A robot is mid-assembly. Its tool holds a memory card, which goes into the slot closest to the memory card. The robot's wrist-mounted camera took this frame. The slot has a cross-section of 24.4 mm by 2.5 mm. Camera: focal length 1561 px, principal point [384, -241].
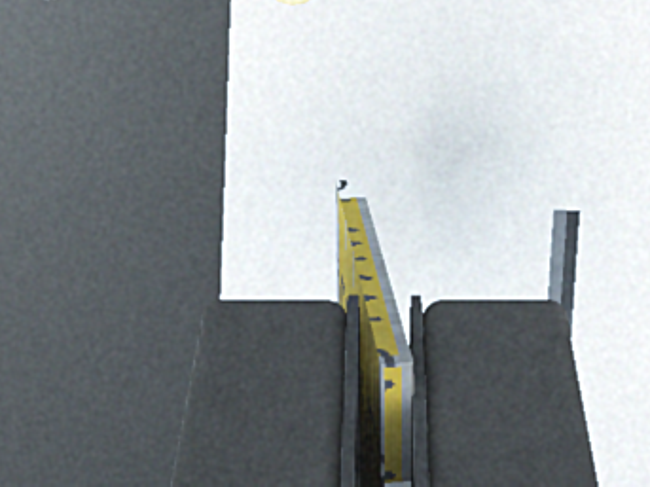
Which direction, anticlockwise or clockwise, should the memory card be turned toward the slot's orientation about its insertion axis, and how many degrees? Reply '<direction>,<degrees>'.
clockwise,3

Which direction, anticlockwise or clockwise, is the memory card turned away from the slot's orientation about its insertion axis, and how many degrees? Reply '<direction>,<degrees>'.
anticlockwise,3

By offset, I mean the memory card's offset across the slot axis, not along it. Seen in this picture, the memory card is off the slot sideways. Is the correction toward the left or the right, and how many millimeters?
Toward the right, 18 mm

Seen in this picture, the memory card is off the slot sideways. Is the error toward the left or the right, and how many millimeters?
Toward the left, 18 mm

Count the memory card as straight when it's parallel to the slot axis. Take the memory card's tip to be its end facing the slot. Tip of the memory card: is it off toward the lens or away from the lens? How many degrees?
Away from the lens, 2°

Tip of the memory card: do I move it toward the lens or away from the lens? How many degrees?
Toward the lens, 2°

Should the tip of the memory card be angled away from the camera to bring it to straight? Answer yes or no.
no

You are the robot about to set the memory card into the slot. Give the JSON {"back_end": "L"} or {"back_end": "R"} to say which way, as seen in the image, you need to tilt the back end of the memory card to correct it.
{"back_end": "L"}

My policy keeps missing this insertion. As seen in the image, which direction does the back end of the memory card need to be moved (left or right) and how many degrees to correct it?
Left, 10 degrees

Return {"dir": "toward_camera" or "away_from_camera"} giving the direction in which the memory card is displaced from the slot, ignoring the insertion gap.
{"dir": "toward_camera"}
